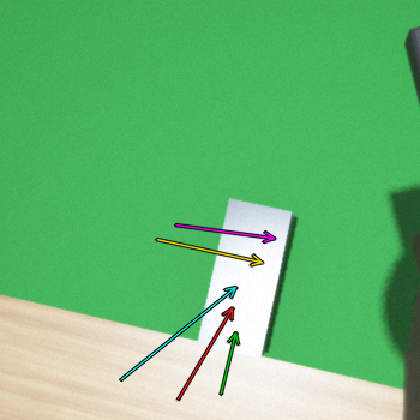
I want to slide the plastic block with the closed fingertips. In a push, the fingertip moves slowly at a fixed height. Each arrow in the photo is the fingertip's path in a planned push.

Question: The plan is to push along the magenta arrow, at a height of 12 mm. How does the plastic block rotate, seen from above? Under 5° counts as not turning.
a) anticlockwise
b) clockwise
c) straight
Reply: b
